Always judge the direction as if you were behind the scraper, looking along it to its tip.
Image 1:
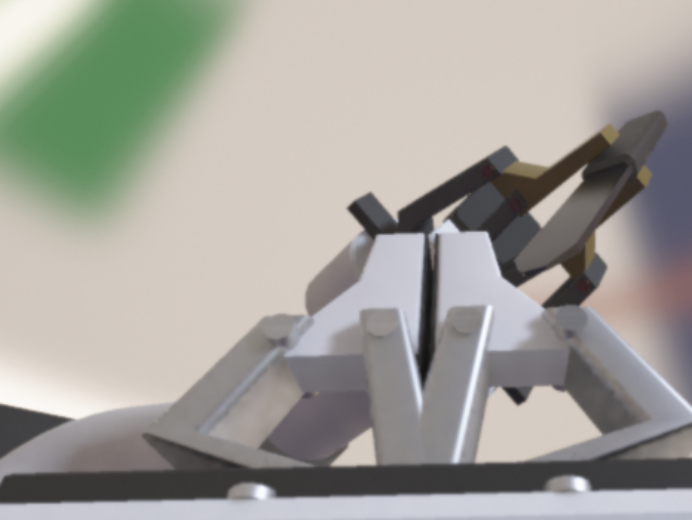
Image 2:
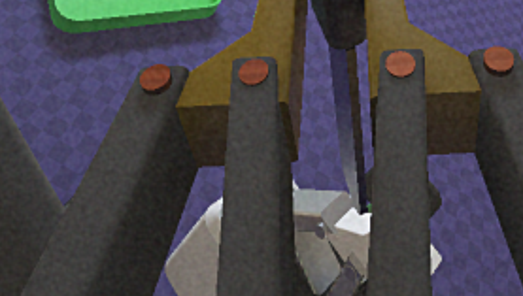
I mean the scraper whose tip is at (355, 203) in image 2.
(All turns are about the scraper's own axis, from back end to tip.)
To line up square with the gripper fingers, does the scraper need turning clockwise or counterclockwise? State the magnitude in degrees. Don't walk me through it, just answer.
19 deg clockwise
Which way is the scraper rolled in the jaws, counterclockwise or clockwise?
Counterclockwise
